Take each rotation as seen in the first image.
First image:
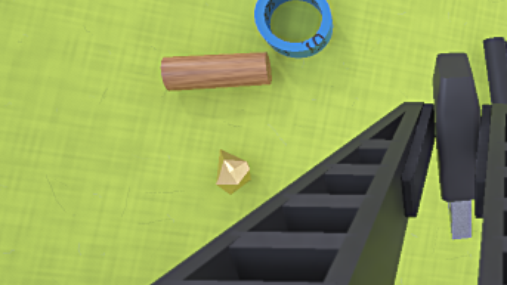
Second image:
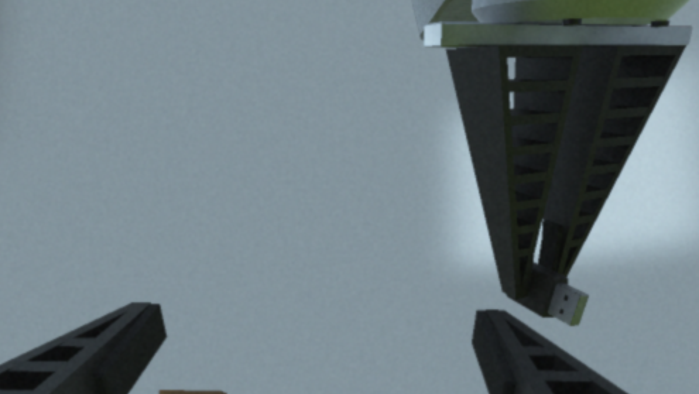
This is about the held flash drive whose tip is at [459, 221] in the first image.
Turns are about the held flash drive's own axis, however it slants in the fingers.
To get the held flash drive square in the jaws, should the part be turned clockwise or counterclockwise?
clockwise
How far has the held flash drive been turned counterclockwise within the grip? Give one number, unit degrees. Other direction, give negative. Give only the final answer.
10
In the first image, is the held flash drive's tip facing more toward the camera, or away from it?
away
